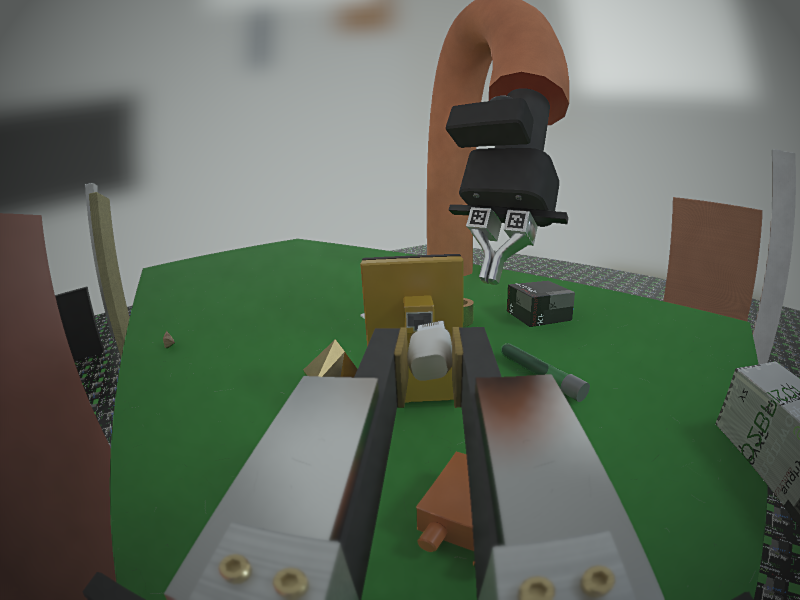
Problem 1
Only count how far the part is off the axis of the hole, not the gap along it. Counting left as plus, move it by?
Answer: 5.3 mm

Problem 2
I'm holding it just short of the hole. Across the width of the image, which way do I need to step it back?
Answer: To the left.

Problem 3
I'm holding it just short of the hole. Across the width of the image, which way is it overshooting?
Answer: To the right.

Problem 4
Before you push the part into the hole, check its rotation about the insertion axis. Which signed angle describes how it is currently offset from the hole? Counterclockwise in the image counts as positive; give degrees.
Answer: +11°

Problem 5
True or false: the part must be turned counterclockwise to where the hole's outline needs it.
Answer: False

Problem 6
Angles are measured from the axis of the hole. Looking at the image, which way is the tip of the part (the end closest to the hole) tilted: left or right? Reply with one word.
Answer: right

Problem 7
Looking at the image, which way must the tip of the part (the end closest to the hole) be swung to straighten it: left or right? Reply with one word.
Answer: left
